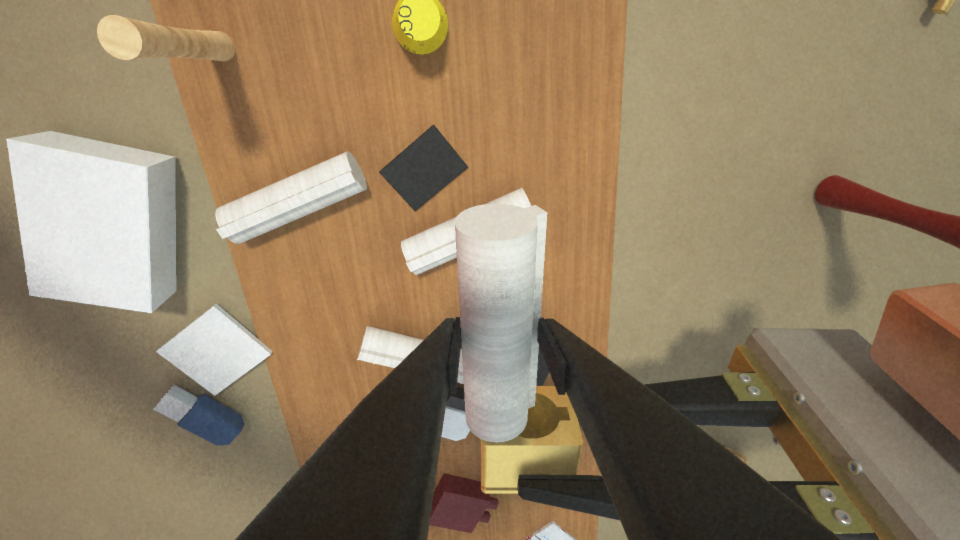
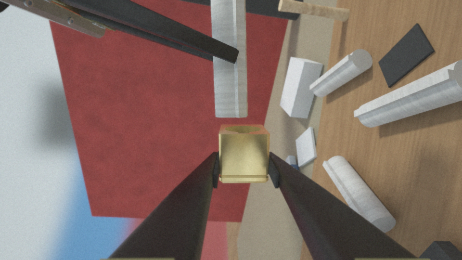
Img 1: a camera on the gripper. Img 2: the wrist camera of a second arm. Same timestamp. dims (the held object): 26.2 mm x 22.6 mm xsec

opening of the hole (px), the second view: [242, 128]
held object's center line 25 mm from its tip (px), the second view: [230, 79]
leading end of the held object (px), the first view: [496, 415]
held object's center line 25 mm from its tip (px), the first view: [496, 365]
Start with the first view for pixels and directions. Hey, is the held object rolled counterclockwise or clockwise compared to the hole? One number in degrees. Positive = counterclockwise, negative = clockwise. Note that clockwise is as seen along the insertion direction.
+29
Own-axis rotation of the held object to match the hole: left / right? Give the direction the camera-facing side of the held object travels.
left
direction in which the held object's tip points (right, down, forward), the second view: [0.03, 0.99, 0.15]
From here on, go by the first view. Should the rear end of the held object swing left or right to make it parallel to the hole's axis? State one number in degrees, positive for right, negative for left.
+2
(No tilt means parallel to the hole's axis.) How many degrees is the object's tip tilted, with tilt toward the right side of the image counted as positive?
2°
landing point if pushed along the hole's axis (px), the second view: [231, 125]
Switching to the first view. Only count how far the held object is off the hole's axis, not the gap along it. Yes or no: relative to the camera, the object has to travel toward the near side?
No
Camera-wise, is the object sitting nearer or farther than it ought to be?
nearer
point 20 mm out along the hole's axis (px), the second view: [243, 97]
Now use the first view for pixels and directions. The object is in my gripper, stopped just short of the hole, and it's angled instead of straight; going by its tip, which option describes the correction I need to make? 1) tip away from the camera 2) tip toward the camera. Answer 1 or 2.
2
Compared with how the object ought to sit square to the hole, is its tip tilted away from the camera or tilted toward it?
Away from the camera
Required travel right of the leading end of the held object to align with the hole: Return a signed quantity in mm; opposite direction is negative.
+12
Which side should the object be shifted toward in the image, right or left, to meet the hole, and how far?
Right, 12 mm
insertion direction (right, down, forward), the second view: [0.00, 0.98, 0.18]
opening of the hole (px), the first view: [529, 413]
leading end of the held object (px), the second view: [231, 116]
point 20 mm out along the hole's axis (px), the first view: [532, 375]
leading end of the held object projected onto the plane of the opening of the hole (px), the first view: [496, 428]
